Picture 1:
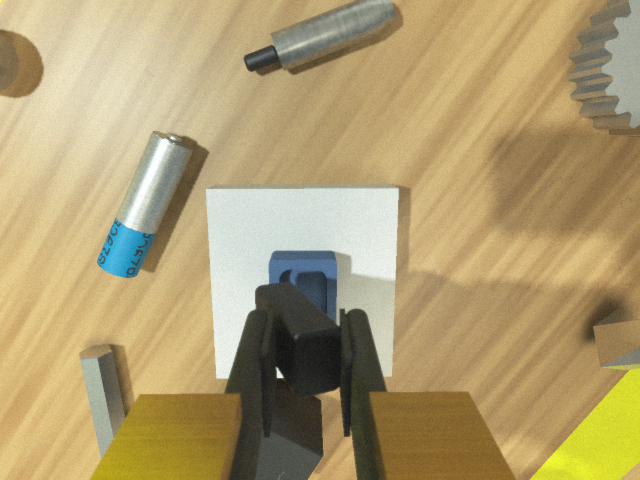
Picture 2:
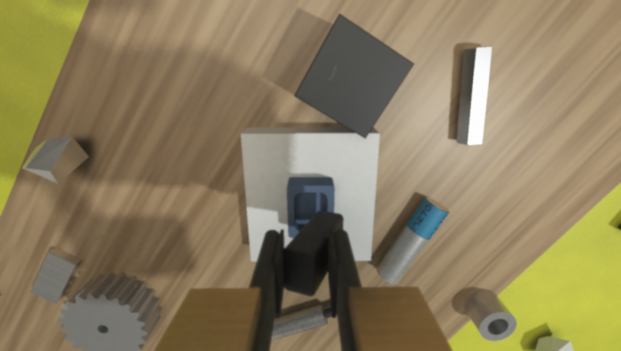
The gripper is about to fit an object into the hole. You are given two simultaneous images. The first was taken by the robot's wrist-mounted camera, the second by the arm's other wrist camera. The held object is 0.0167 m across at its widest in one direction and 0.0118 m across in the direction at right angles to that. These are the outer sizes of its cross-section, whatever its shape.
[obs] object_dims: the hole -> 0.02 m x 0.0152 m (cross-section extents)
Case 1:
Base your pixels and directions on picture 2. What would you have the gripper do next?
Tilt the object's tail end 21.5° to the right and 2.8° further from the camera, pivoting on its tip. Move the object 7.9 mm to the left and 2.1 mm nearer to the camera. Then guide it straight in.
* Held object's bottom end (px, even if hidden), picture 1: [274, 310]
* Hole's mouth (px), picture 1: [303, 299]
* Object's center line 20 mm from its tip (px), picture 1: [298, 338]
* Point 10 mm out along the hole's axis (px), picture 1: [302, 311]
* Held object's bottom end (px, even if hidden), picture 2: [329, 229]
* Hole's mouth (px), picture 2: [310, 212]
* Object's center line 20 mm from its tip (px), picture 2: [312, 253]
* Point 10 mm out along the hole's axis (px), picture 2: [310, 222]
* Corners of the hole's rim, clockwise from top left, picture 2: [293, 192], [327, 192], [327, 231], [294, 232]
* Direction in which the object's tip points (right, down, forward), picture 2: [0.35, -0.30, 0.89]
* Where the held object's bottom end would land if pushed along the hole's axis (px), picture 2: [328, 215]
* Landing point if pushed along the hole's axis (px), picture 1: [278, 294]
